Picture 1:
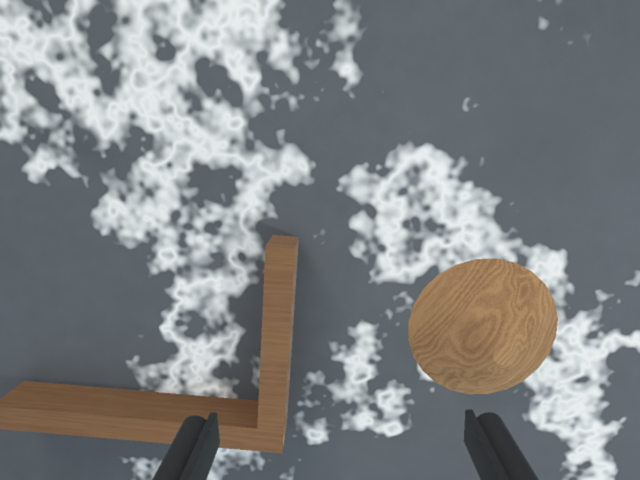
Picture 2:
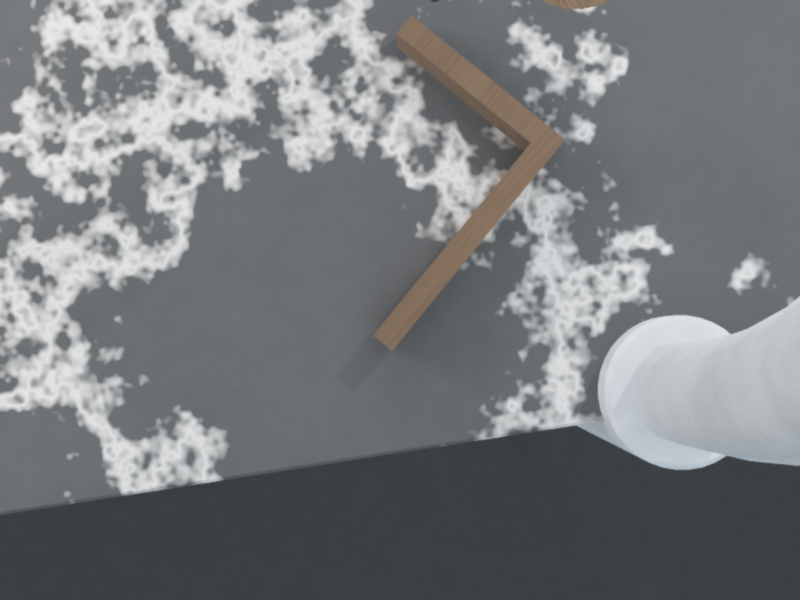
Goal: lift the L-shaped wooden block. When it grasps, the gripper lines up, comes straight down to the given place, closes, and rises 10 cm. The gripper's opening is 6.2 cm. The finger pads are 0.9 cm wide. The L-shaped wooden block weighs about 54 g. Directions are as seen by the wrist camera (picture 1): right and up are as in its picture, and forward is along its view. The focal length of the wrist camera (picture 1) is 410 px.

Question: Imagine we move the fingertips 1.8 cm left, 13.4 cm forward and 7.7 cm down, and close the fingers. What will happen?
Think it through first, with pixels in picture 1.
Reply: Open fingertips: [244, 455] and [351, 454]
Their height above the table: 1.2 cm
Way in: clear.
Between the pads: nothing. They close 0.7 cm to the side of it.
Answer: The fingers miss it, and close on air.

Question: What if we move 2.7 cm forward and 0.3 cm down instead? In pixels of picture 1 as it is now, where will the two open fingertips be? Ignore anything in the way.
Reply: [239, 398] and [434, 396]

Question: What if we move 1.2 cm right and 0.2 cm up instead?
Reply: [266, 420] and [512, 418]
